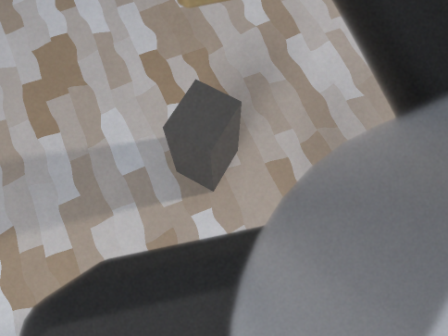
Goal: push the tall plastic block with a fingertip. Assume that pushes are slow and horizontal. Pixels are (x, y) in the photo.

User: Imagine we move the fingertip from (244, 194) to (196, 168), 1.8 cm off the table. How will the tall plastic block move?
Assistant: It slides, and turns clockwise by about 45° (seen from above).
